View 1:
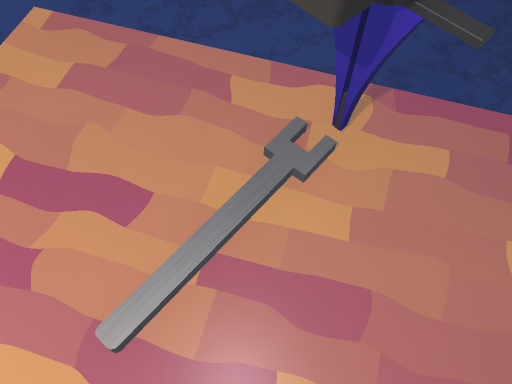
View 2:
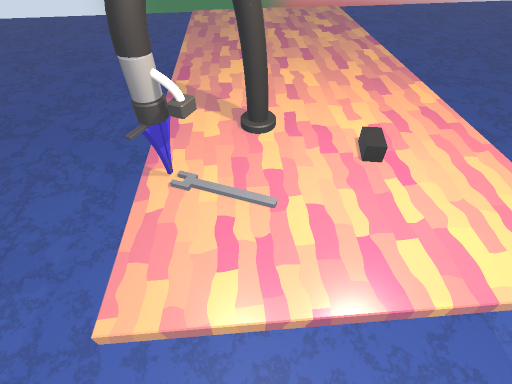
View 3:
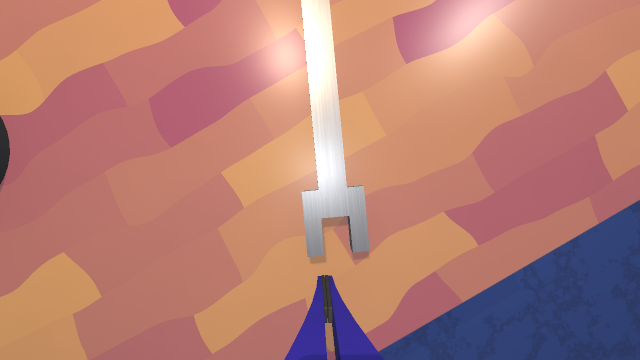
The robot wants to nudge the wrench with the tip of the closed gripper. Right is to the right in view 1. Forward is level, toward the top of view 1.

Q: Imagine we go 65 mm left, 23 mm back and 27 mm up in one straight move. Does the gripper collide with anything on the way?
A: No
